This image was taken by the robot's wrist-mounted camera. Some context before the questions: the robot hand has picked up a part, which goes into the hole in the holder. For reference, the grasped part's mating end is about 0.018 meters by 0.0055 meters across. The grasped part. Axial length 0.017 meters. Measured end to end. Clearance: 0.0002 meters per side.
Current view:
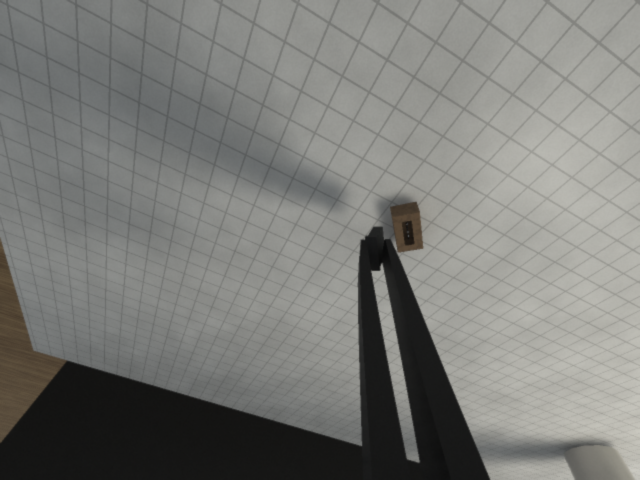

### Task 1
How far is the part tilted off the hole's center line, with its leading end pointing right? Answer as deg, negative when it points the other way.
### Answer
13
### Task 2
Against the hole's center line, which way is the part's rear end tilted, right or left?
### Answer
Left
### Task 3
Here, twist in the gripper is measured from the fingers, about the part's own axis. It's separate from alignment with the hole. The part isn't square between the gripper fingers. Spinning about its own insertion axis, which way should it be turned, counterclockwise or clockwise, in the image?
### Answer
clockwise
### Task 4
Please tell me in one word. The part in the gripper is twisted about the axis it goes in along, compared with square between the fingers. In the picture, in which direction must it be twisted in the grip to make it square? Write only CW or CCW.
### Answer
CW
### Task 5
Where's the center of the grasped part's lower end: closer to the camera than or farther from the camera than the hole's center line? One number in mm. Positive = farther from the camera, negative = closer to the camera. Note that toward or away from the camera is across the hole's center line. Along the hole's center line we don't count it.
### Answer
-9.6
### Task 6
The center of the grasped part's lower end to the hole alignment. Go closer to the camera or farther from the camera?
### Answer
Farther
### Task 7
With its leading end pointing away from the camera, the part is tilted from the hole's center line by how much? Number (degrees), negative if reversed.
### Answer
16
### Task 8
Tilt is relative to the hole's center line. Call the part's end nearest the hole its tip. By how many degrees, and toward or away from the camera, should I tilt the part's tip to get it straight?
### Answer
16 degrees, toward the camera.
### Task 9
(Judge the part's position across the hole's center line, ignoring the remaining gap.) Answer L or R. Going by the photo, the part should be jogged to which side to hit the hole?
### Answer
R
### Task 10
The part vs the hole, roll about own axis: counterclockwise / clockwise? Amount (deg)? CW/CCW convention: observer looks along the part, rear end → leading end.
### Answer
Clockwise, 3 degrees
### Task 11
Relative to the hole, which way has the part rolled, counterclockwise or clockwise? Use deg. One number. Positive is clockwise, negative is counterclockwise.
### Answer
3
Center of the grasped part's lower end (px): (379, 241)
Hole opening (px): (408, 233)
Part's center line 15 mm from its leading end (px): (373, 252)
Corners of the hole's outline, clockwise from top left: (401, 222), (411, 220), (414, 244), (405, 245)
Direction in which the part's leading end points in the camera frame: [0.38, -0.43, 0.82]
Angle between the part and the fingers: 26 degrees
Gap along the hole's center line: 14.7 mm
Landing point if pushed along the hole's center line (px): (377, 226)
